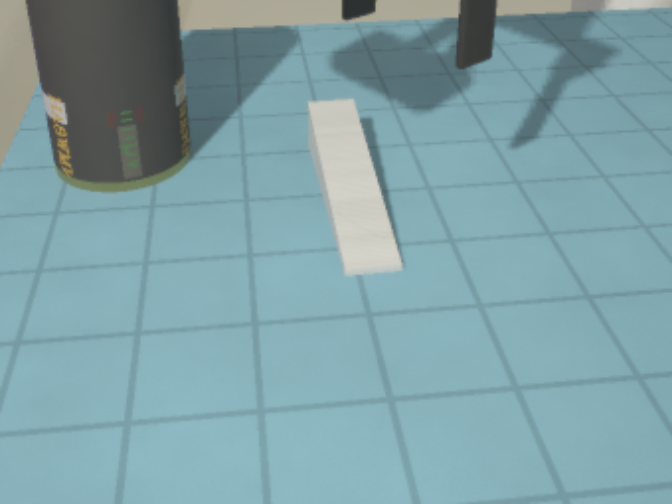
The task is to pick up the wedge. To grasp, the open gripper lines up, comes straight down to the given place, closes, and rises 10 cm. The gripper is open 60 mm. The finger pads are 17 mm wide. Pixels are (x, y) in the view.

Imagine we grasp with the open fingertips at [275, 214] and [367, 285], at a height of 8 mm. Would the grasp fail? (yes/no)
yes
